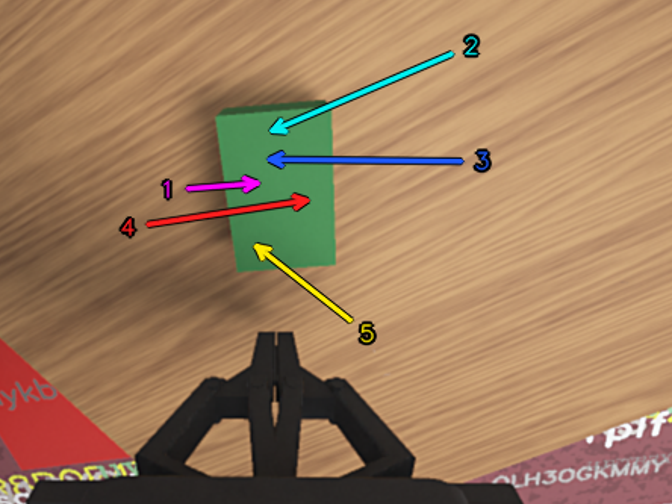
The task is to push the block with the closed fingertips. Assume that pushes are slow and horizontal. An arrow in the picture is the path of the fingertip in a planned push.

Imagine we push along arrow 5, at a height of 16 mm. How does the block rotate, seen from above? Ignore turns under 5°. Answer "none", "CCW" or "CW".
CW
